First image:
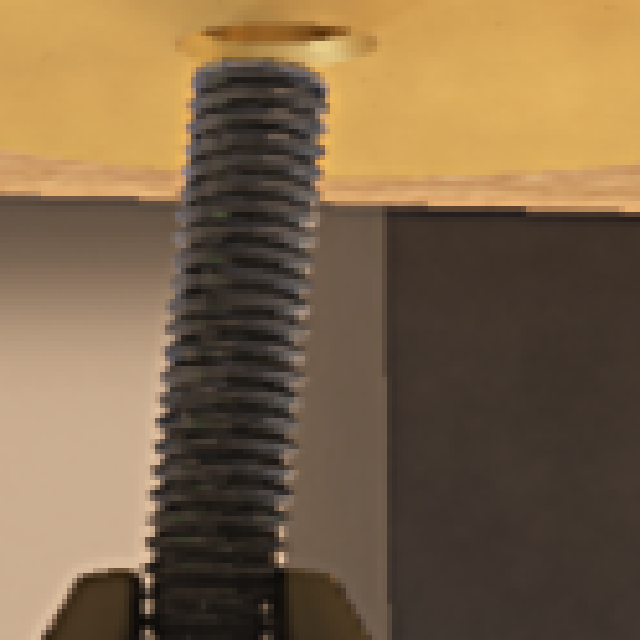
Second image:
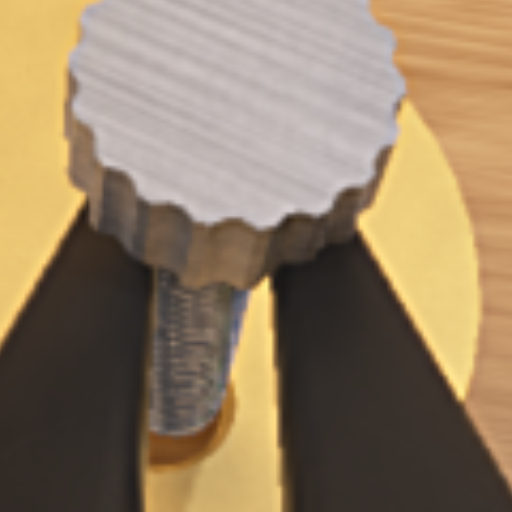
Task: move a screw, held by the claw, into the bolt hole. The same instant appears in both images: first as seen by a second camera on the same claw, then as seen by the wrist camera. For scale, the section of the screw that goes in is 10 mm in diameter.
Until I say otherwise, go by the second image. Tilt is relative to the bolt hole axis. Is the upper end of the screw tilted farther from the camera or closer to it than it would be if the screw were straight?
closer
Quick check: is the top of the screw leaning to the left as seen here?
No.
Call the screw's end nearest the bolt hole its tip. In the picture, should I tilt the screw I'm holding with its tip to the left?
No
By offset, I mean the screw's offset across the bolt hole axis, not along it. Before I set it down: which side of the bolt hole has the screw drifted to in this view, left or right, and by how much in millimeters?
Right, 1.1 millimeters
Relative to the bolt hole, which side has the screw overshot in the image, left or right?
Right
